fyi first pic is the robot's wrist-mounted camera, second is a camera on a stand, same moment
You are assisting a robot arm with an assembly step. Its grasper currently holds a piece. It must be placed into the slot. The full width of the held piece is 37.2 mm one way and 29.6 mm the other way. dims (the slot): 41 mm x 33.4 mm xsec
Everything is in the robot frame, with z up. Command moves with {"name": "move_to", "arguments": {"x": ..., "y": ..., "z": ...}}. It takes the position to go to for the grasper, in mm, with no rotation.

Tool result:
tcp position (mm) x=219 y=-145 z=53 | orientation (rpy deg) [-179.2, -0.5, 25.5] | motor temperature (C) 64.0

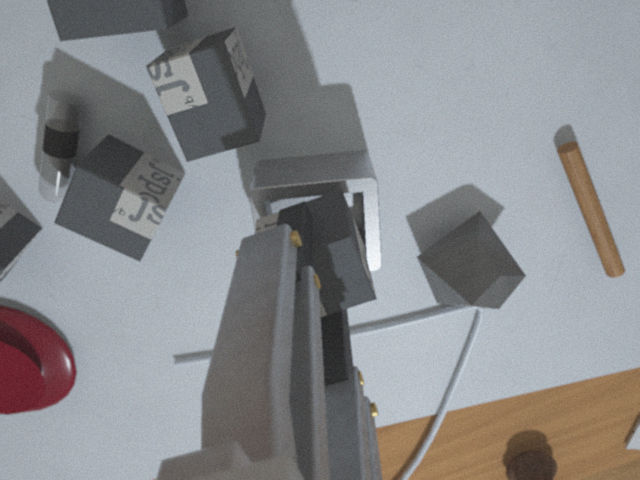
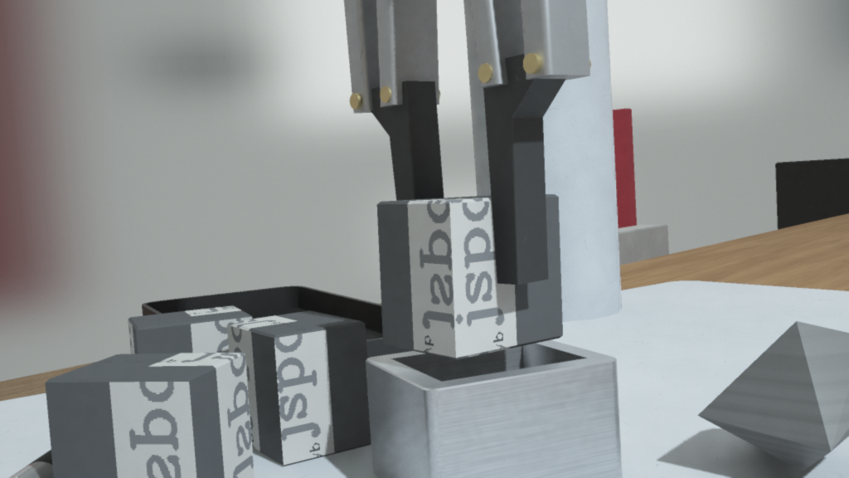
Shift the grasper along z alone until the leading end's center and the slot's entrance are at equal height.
{"name": "move_to", "arguments": {"x": 219, "y": -145, "z": 49}}
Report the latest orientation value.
[-179.2, -0.5, 25.5]
